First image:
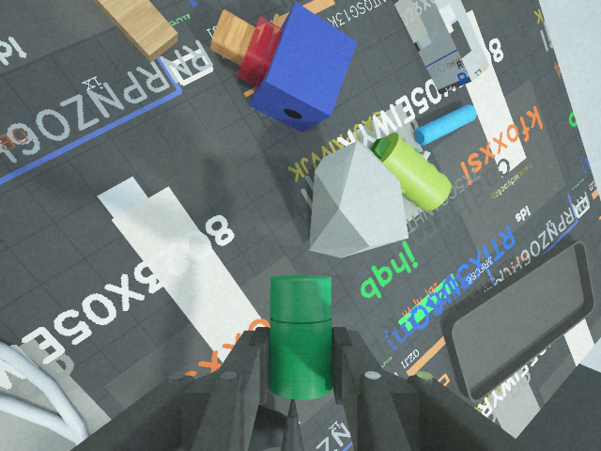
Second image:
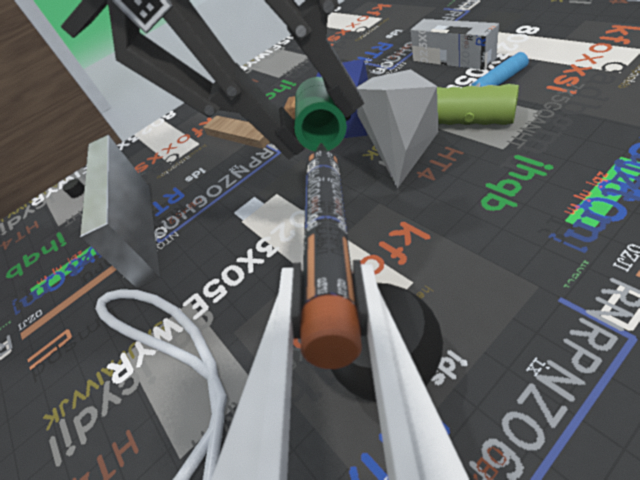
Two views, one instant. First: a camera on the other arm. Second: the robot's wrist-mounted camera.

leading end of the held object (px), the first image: (292, 399)
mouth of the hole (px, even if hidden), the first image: (300, 385)
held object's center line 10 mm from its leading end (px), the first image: (292, 424)
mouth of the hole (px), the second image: (320, 128)
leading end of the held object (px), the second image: (321, 144)
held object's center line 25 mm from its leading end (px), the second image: (322, 165)
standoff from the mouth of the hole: 7.7 mm
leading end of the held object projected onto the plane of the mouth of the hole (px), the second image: (320, 138)
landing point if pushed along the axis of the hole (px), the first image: (292, 381)

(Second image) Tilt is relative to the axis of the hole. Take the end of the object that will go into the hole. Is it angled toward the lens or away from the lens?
Away from the lens

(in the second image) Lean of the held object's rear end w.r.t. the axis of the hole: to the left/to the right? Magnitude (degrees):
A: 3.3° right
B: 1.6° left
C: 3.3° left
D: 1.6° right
B

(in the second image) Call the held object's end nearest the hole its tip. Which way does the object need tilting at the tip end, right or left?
Left

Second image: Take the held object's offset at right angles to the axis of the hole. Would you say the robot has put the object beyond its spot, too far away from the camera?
Yes

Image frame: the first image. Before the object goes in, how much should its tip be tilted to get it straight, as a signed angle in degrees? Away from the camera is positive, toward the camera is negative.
-2.4°

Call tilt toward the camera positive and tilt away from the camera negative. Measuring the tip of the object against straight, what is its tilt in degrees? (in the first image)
-2.4°
